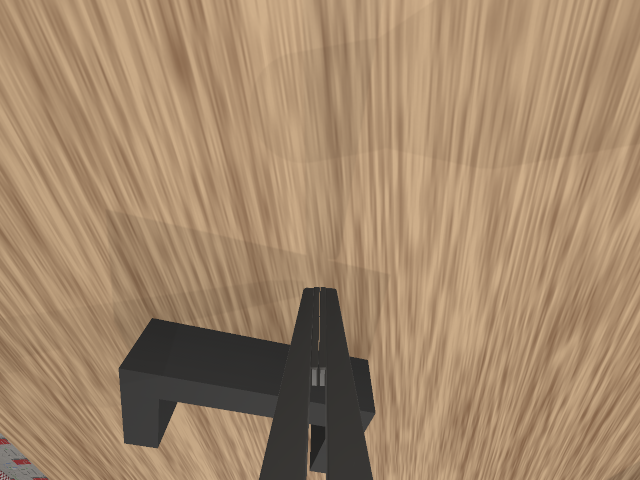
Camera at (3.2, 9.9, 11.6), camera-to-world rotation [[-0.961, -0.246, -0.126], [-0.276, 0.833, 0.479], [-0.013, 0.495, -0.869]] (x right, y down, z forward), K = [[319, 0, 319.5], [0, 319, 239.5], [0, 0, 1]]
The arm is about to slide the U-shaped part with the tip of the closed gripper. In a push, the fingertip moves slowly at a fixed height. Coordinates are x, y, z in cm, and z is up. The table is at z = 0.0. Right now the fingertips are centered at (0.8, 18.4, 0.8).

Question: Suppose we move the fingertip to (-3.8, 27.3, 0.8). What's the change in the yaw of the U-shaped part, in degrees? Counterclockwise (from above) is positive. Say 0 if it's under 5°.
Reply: -31
